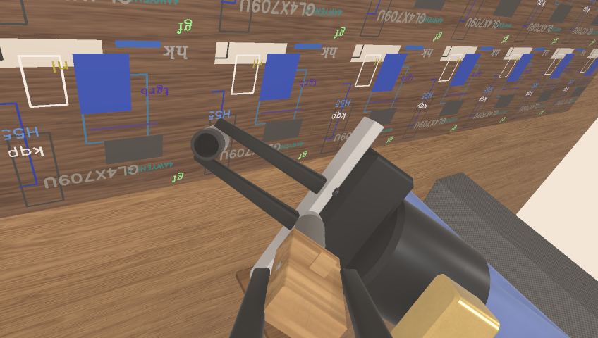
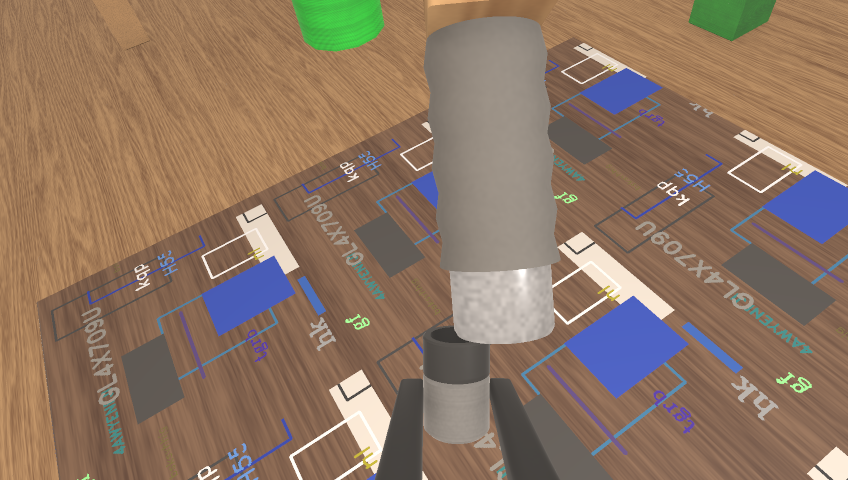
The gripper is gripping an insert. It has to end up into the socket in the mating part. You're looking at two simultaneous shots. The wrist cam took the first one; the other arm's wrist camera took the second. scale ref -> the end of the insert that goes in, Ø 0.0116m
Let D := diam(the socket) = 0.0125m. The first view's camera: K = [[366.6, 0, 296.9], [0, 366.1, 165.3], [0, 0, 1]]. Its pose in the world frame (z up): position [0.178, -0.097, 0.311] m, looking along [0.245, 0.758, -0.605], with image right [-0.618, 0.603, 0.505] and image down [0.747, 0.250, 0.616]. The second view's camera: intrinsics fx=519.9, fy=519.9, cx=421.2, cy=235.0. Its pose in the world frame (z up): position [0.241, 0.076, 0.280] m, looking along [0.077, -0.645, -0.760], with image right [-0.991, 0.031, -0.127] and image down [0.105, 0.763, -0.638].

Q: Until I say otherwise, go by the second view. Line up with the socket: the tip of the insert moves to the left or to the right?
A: left

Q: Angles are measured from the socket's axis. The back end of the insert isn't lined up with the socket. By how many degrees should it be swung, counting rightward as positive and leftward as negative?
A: +4°

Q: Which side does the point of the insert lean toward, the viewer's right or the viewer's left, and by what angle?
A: The viewer's right, 4°

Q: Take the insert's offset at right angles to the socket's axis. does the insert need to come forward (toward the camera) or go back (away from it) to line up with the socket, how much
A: back, 61.6 mm

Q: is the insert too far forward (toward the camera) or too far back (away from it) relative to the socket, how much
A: too far forward, 61.6 mm

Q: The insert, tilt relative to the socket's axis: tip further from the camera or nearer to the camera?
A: nearer
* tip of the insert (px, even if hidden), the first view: (310, 221)
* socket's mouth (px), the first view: (206, 145)
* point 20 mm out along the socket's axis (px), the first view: (196, 151)
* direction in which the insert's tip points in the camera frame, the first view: [0.06, -0.23, 0.97]
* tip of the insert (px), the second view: (504, 330)
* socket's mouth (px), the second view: (456, 334)
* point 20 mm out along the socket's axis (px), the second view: (456, 252)
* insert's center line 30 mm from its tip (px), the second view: (485, 69)
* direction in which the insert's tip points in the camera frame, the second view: [0.08, 0.99, 0.07]
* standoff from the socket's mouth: 20.2 mm
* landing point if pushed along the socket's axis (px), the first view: (307, 208)

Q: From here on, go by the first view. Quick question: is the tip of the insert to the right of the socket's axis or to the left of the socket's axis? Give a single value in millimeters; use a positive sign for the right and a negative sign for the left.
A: 52.0

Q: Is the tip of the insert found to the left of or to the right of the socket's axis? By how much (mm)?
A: right, 52.0 mm
